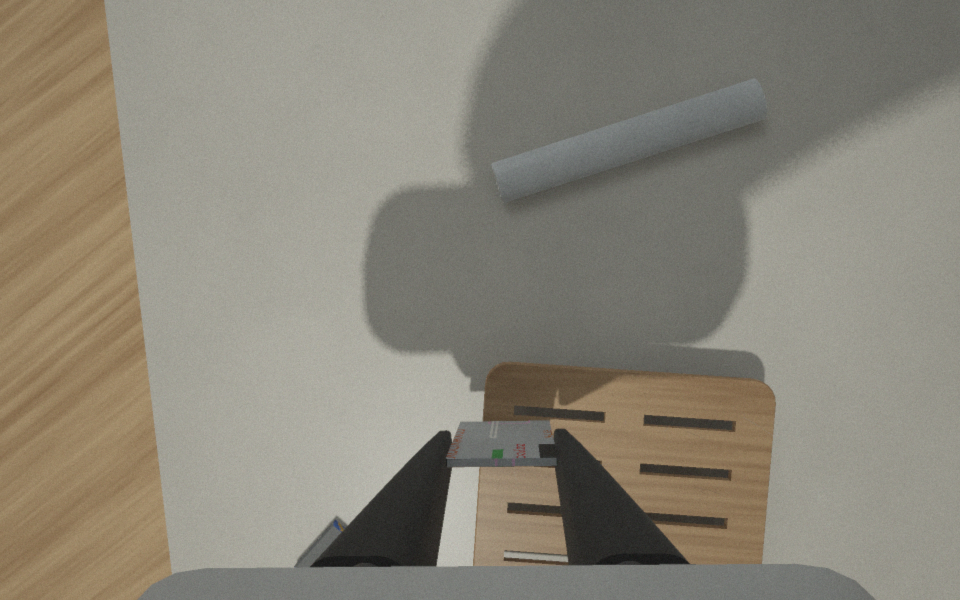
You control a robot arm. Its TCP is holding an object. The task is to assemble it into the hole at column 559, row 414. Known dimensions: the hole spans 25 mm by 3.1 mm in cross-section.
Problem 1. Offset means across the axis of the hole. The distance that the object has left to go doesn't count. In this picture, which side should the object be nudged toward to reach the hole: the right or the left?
It should be nudged toward the right.

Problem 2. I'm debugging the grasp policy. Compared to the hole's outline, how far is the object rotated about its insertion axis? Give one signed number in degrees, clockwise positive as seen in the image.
-5°

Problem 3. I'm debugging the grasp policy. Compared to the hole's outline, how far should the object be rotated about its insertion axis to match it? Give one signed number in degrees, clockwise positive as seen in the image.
5°

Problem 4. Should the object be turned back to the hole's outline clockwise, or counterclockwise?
clockwise

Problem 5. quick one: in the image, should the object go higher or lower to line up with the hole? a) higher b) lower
a

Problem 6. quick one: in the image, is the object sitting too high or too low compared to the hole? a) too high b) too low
b

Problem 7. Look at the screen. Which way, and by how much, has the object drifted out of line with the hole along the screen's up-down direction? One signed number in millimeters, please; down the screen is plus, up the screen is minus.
+2 mm

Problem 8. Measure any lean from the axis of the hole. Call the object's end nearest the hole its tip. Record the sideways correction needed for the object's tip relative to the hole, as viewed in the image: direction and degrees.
Left, 2°
